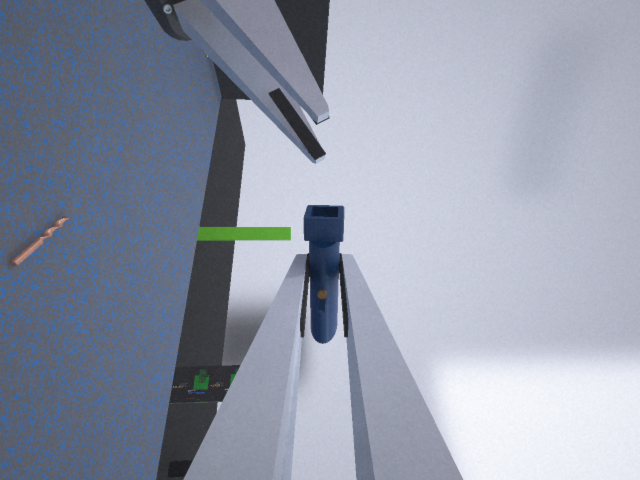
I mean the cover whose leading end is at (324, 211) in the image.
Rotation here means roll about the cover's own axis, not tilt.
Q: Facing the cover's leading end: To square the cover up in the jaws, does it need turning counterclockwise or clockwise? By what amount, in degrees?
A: Counterclockwise, 3°
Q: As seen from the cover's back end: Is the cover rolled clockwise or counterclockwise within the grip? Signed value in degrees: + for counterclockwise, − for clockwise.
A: 3
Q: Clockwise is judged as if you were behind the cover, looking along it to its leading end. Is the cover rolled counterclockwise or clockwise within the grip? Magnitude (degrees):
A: Counterclockwise, 3°
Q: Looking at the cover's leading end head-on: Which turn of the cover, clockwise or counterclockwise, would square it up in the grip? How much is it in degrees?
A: Counterclockwise, 3°
